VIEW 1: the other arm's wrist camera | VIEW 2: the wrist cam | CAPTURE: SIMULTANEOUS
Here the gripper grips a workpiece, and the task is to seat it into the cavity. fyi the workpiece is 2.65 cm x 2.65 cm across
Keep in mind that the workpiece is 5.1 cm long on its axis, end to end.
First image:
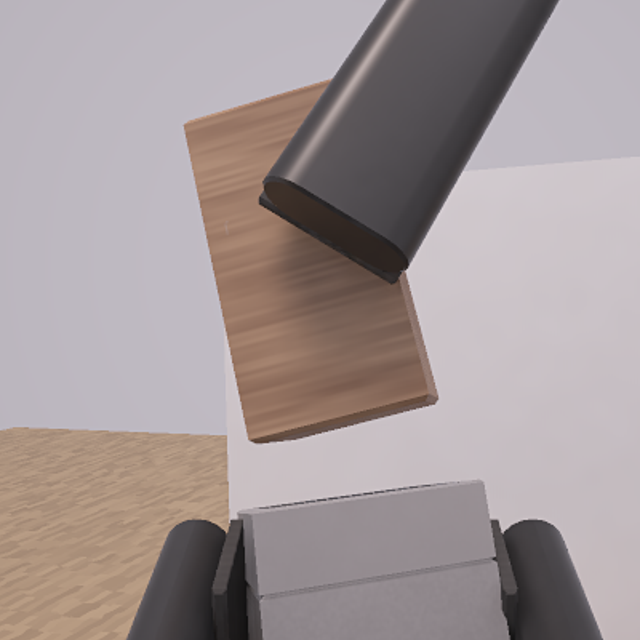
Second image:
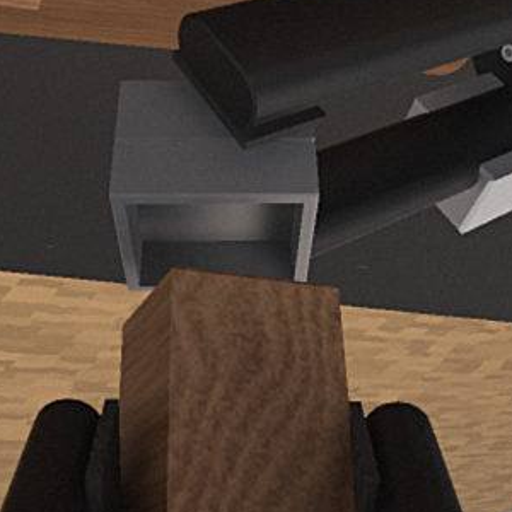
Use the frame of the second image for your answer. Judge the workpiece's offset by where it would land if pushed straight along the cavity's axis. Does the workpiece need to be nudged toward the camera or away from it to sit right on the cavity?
Away from it
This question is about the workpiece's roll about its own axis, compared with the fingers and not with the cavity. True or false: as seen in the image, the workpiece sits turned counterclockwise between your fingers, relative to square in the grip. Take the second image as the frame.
False
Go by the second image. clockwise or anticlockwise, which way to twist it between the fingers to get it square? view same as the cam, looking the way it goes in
anticlockwise
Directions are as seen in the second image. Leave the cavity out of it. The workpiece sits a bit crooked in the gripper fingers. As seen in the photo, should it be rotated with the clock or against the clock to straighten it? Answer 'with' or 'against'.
against
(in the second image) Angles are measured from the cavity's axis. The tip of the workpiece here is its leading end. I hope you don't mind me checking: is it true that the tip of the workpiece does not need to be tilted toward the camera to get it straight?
Yes
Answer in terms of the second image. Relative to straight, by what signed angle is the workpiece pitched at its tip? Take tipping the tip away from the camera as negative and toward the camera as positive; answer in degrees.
+7°
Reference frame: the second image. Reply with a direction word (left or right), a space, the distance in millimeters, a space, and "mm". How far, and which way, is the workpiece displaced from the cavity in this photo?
right 2 mm
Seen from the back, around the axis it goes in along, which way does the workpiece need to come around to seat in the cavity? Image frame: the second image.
Counterclockwise
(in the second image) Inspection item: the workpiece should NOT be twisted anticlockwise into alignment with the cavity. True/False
False
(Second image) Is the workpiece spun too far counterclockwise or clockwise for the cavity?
Clockwise
